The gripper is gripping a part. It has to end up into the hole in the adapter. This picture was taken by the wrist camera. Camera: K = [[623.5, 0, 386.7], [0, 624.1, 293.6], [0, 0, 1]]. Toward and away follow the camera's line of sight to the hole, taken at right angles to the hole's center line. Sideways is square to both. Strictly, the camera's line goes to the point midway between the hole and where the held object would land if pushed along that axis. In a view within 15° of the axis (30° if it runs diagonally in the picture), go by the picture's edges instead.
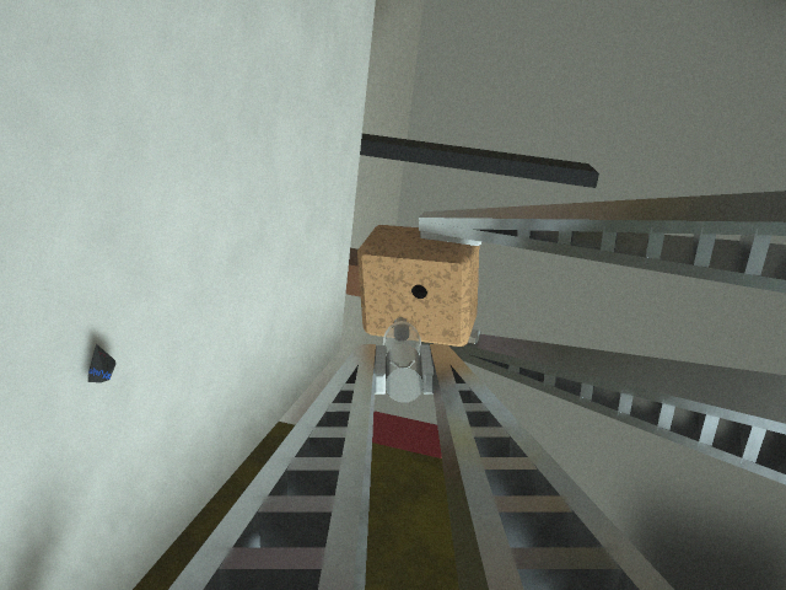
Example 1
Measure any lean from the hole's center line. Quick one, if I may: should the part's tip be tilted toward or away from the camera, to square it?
Toward
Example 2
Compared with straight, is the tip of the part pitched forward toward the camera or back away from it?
The tip is pitched back away from the camera.
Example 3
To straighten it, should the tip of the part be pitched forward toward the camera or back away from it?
The tip should be pitched forward toward the camera.
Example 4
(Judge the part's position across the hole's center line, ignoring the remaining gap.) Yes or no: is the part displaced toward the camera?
No
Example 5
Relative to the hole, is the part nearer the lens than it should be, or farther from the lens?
Farther
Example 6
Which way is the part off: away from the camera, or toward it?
away
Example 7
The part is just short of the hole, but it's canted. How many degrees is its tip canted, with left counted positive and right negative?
+8.8°
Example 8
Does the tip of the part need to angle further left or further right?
Further right
